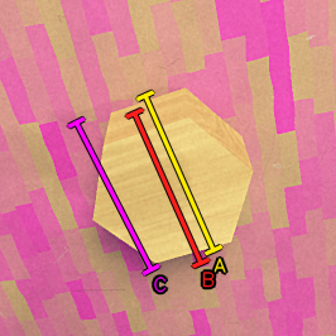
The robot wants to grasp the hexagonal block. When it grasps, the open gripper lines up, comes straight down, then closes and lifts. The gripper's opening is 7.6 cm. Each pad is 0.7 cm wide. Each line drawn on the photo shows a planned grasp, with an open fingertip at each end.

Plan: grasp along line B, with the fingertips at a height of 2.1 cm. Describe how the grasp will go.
It's held firmly, and lifts cleanly.
